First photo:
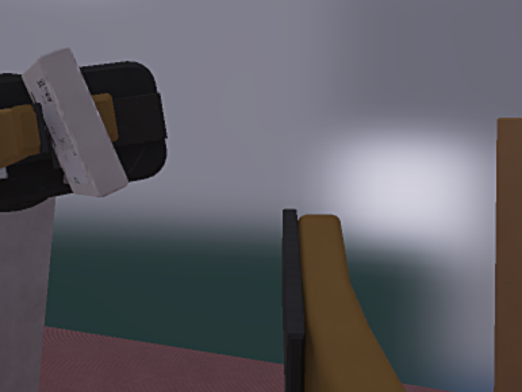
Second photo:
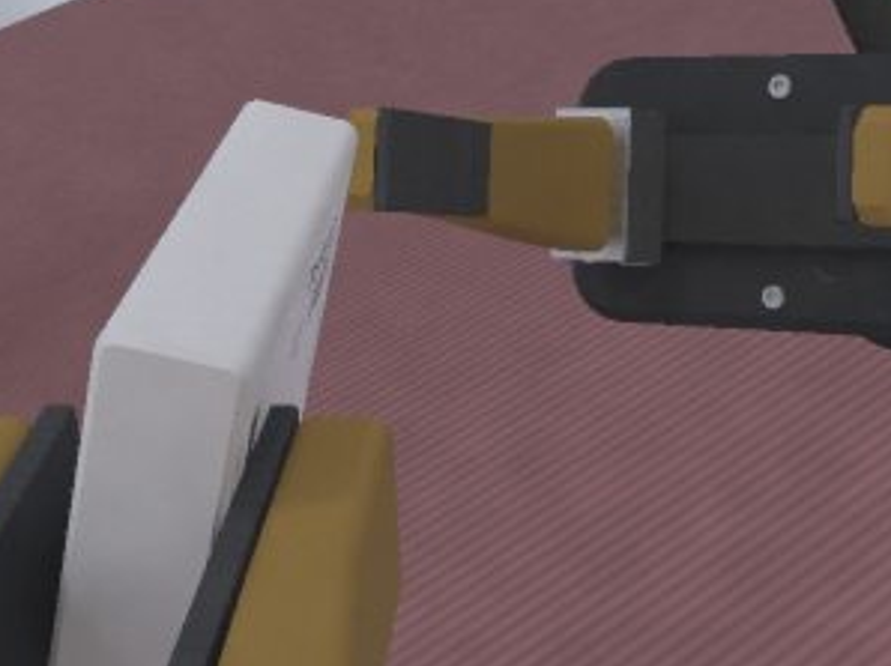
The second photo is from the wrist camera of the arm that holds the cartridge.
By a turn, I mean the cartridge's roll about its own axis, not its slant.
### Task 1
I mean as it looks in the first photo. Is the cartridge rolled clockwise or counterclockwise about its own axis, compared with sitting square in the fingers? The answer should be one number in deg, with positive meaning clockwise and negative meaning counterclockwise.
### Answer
-14
